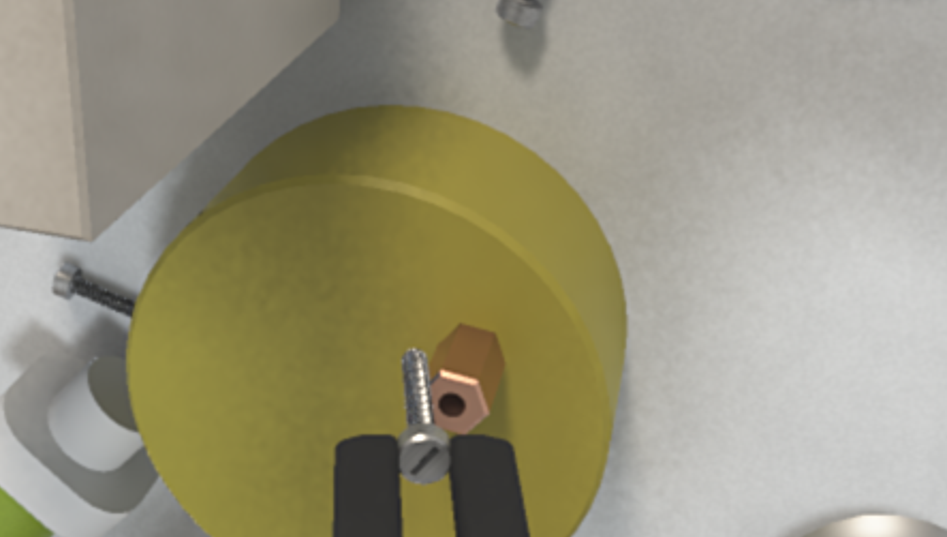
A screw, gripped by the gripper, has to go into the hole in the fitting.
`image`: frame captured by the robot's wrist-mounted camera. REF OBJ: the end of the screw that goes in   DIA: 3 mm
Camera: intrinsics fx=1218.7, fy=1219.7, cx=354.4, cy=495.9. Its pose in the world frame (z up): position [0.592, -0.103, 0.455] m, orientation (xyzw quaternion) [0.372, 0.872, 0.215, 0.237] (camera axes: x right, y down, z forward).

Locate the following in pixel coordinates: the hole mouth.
[451, 405]

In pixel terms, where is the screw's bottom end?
[414, 359]

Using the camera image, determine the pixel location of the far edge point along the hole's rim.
[447, 416]

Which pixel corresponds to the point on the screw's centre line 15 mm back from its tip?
[420, 421]

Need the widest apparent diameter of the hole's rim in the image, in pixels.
28

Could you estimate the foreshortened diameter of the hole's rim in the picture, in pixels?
24

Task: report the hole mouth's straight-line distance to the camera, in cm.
14.8 cm

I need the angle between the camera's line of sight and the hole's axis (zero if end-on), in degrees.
31.6

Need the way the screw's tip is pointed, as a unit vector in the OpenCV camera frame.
[0.00, -0.53, 0.85]

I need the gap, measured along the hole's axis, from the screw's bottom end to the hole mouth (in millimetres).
3.2

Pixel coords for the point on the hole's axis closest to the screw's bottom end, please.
[446, 418]

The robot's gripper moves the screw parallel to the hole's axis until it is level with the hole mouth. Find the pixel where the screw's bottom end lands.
[420, 347]

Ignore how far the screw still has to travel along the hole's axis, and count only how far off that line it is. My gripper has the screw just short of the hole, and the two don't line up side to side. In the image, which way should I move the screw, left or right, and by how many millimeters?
Right, 6.2 mm

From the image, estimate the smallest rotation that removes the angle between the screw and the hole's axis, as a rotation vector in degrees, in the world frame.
[10, 11, 0]

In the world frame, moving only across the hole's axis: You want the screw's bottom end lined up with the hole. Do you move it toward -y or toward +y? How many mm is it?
7.8 mm +y

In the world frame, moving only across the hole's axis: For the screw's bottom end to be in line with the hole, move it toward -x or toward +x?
+x

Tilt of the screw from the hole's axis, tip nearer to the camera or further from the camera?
Further

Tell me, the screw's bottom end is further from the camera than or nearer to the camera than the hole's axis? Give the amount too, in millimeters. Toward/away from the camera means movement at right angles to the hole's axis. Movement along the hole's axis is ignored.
5.7 mm nearer

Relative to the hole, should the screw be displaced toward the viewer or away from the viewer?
Away from the viewer

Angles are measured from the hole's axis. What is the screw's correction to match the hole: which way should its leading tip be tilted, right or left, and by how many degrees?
Right, 13.3 degrees

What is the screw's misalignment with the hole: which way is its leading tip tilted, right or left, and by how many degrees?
Left, 13.3 degrees

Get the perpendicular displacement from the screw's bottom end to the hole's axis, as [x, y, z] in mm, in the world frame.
[3.0, 7.8, 0.0]
